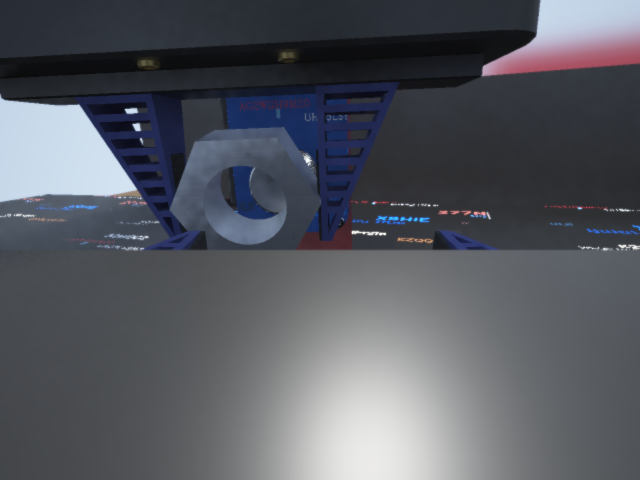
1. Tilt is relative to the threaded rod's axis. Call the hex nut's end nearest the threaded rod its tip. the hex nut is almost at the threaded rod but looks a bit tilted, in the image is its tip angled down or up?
its tip is angled up.
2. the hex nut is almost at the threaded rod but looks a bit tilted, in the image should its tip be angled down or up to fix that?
its tip should be angled down.
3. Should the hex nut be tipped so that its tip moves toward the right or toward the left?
Its tip should move toward the right.
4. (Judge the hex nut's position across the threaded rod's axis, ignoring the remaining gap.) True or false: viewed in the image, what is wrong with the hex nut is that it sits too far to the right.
False
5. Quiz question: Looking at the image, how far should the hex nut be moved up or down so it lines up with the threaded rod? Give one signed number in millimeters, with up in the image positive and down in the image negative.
-2 mm
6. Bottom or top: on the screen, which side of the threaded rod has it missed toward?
top
